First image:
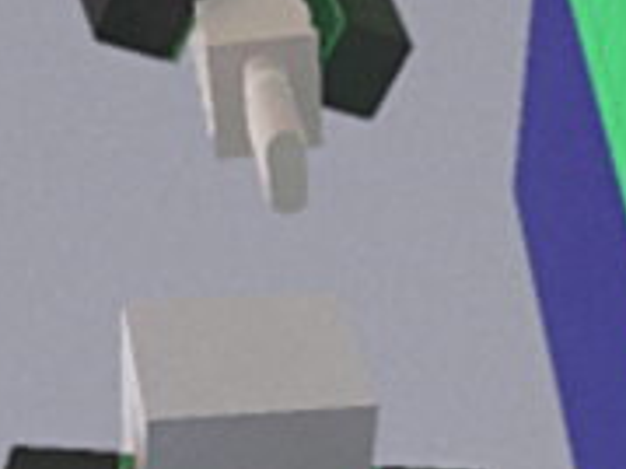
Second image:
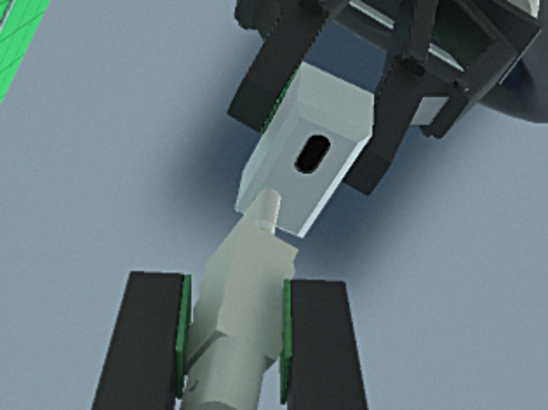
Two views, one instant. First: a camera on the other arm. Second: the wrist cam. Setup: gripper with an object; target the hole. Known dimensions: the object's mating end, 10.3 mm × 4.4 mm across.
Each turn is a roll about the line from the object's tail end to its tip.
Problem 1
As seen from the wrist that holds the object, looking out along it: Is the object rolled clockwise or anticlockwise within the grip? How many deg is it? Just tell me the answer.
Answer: 28° clockwise

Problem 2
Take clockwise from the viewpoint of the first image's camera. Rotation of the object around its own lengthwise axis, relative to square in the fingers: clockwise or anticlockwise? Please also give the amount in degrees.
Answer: 28° anticlockwise

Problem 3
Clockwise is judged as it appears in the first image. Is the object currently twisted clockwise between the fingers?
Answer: No
